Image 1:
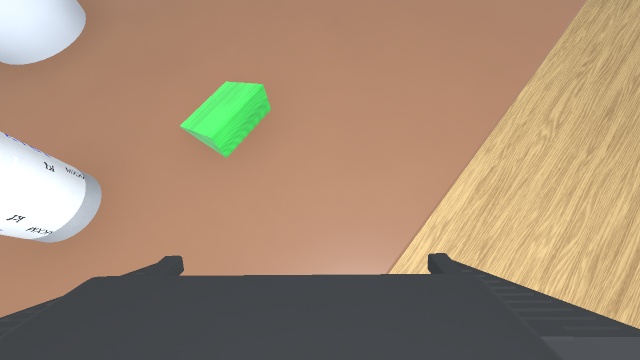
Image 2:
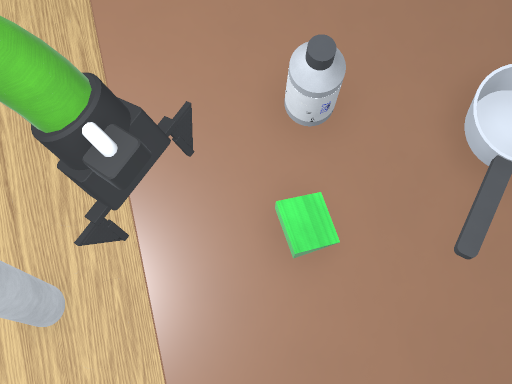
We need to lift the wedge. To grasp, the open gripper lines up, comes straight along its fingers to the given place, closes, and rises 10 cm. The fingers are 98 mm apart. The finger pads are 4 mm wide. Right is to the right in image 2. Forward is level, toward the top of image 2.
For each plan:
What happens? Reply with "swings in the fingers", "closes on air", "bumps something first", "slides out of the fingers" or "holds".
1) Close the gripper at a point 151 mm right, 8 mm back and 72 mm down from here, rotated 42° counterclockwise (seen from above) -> holds
